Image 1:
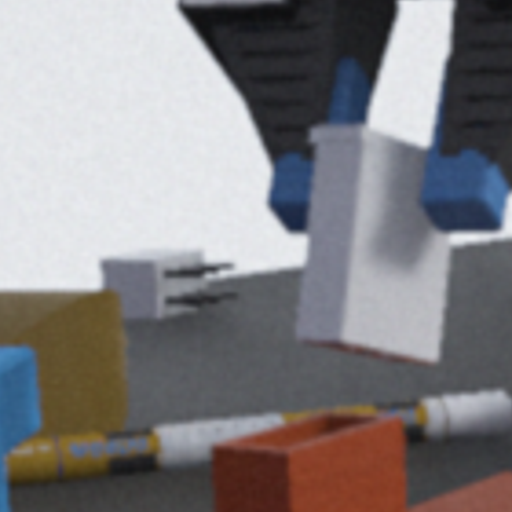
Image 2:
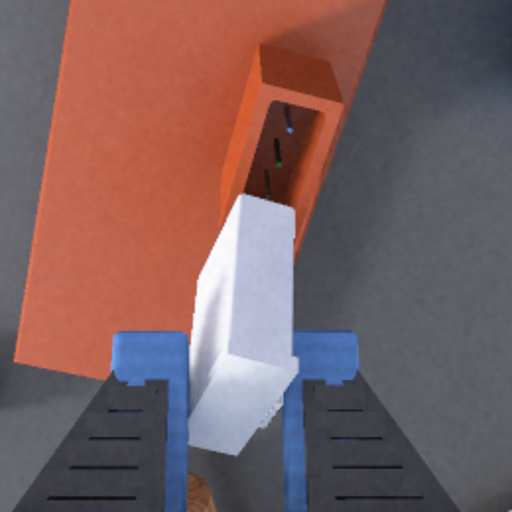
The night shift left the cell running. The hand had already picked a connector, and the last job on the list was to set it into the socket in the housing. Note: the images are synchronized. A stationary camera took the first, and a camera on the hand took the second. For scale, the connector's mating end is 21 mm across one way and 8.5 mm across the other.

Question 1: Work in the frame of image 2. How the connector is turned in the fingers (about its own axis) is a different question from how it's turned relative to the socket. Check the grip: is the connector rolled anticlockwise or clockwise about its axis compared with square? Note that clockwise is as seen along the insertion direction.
clockwise

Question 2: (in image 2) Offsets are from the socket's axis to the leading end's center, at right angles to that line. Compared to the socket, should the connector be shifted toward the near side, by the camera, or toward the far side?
Toward the near side, 8.2 mm.

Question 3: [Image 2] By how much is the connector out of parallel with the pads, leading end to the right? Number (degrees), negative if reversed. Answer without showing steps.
4

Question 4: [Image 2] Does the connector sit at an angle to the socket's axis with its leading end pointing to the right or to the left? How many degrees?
5 degrees right

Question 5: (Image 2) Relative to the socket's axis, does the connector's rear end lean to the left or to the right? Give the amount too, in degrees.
5 degrees left

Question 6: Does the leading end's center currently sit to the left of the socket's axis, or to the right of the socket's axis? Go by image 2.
left

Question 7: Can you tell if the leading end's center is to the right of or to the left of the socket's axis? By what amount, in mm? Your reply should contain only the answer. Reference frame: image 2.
6.2 mm left

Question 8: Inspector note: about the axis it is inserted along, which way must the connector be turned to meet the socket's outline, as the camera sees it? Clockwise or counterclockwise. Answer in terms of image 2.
counterclockwise

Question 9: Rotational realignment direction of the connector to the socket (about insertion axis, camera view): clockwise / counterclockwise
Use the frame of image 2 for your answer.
counterclockwise

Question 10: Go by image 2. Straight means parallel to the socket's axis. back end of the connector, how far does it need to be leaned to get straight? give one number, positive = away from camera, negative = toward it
-16°

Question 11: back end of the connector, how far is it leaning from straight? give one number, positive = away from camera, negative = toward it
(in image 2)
+16°
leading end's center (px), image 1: (367, 352)
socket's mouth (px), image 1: (308, 430)
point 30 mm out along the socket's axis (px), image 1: (295, 205)
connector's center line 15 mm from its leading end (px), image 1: (379, 243)
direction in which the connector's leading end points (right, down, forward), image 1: [-0.11, 0.99, -0.07]
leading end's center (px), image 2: (244, 245)
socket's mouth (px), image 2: (279, 168)
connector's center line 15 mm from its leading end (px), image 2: (238, 324)
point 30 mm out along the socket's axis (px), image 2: (291, 271)
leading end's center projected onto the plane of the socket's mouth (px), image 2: (243, 217)
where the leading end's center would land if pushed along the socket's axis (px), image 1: (370, 418)
